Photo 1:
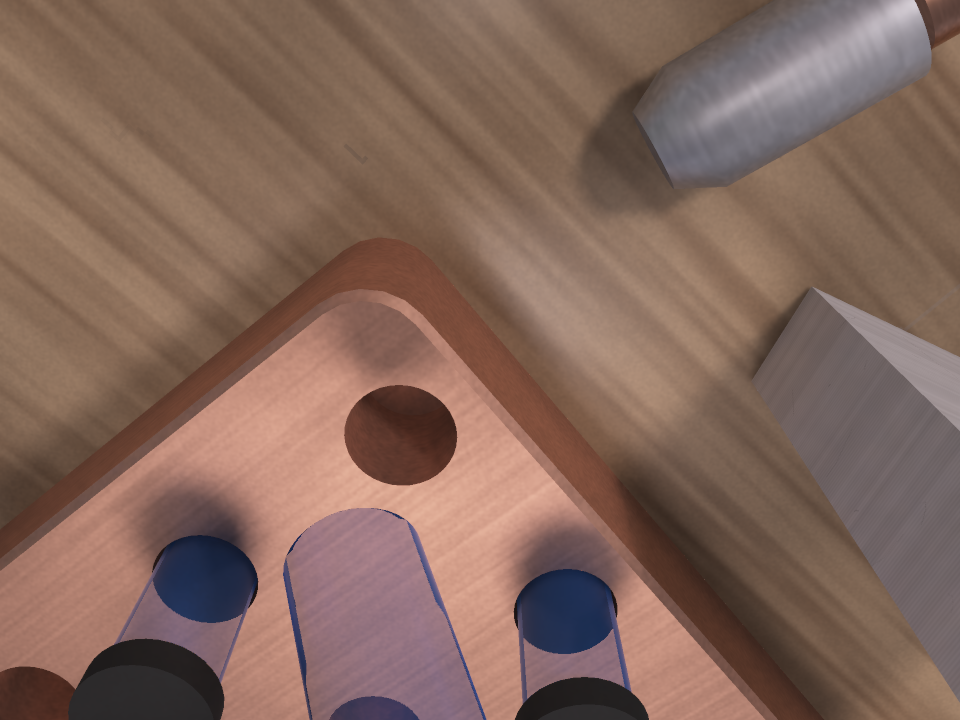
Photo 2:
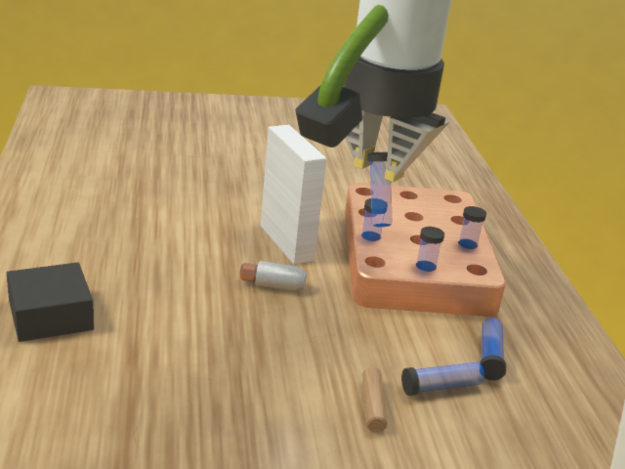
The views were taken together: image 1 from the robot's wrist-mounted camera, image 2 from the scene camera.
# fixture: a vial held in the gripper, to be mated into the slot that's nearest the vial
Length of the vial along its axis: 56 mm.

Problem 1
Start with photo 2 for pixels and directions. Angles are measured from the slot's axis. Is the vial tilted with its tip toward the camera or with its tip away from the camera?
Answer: It's tilted 16° with its tip toward the camera.
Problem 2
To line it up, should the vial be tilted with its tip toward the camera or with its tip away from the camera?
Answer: Tilt it 16° with its tip away from the camera.
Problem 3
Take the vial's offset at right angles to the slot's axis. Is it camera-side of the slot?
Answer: Yes.
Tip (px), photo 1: [352, 557]
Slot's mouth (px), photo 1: [400, 436]
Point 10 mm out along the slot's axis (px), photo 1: [395, 468]
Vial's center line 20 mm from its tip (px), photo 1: [389, 694]
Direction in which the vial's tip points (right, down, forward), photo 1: [-0.29, -0.50, 0.81]
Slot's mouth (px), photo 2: [375, 261]
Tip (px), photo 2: [382, 225]
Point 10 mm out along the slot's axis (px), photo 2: [376, 251]
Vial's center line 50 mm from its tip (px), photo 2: [380, 161]
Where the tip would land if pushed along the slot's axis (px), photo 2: [375, 264]
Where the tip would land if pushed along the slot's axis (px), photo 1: [382, 417]
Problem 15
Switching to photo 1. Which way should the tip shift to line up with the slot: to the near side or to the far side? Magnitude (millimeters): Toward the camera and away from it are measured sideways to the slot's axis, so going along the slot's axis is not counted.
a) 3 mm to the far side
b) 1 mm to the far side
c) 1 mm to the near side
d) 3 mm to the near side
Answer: a
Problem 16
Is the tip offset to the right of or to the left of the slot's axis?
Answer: Left
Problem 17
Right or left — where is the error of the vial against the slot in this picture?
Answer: Left
